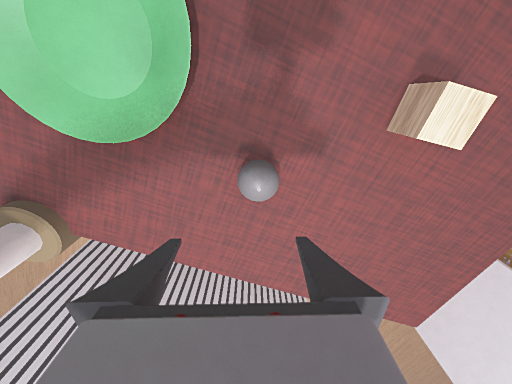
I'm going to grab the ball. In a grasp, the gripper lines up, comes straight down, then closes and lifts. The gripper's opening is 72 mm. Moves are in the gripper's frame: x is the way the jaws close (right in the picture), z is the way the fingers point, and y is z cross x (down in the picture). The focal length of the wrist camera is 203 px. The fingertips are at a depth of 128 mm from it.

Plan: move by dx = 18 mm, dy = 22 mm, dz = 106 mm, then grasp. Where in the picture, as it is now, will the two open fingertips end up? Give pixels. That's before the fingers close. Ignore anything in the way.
[229, 195] and [291, 195]

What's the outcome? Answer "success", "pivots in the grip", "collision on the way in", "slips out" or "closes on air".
slips out

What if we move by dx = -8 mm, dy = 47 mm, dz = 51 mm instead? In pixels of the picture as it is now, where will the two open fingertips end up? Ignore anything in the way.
[198, 245] and [273, 244]

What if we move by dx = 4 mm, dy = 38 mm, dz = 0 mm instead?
[196, 283] and [297, 281]

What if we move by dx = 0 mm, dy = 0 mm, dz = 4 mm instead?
[183, 236] and [294, 234]

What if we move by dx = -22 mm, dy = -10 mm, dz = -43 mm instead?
[91, 290] and [265, 287]

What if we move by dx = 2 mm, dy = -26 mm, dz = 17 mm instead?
[185, 191] and [296, 189]

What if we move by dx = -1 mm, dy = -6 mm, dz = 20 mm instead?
[188, 216] and [289, 214]

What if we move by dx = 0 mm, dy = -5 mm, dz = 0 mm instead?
[180, 233] and [296, 231]

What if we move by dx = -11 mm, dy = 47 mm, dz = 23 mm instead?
[185, 267] and [272, 266]
